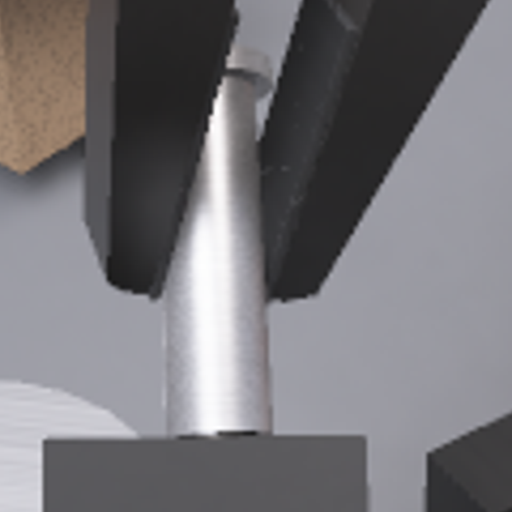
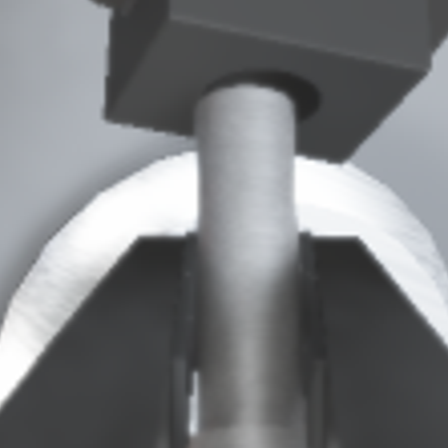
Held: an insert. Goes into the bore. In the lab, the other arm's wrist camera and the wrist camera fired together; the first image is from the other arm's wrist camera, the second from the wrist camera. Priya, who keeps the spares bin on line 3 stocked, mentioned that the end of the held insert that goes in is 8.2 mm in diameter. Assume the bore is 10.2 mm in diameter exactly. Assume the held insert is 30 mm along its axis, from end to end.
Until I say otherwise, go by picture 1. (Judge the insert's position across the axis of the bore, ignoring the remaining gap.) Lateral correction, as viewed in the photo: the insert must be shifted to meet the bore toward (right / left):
Left
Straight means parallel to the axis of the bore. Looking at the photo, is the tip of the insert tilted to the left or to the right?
To the right.
